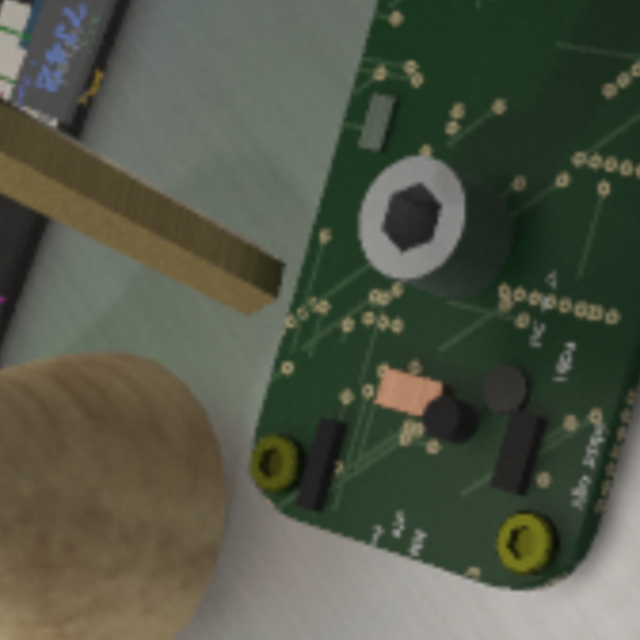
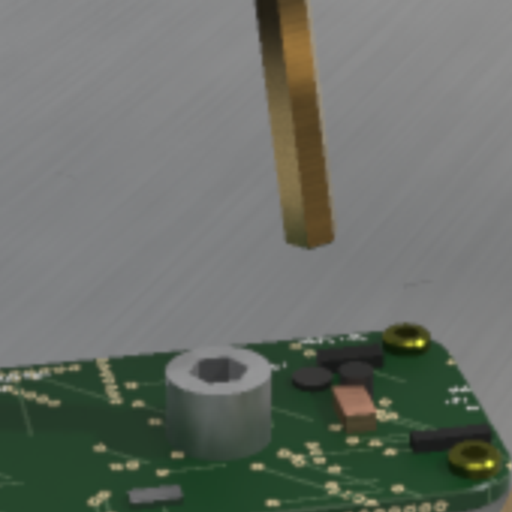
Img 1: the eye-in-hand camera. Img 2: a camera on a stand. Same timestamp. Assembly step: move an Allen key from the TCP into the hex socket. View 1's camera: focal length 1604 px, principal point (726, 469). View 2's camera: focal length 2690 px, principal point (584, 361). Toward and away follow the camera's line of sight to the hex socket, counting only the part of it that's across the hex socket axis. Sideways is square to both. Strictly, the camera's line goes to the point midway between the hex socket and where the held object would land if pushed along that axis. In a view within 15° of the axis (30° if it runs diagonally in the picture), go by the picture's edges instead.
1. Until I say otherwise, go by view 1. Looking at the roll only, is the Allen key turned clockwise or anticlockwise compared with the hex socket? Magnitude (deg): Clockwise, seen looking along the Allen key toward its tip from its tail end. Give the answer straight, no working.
11° anticlockwise

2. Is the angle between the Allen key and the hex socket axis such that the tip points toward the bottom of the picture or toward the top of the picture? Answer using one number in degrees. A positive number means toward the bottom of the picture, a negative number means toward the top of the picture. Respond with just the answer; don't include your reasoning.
7

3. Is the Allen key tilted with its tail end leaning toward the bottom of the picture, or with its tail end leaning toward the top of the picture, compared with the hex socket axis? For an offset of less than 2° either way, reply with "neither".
Up

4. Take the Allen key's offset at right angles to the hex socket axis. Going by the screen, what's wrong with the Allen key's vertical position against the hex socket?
It's low
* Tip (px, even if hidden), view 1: (258, 282)
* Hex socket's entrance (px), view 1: (411, 217)
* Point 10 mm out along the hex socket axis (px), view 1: (352, 190)
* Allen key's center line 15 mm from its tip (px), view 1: (147, 223)
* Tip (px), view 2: (311, 238)
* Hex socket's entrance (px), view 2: (218, 370)
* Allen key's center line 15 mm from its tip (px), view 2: (298, 126)
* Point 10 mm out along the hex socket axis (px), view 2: (217, 297)
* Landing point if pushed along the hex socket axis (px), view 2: (311, 366)
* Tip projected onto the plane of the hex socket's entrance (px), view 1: (370, 320)

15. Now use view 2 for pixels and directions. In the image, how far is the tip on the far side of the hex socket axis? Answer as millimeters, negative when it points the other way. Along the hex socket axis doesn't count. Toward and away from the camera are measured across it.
1

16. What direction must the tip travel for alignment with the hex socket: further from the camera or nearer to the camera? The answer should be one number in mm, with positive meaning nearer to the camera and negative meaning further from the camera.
1
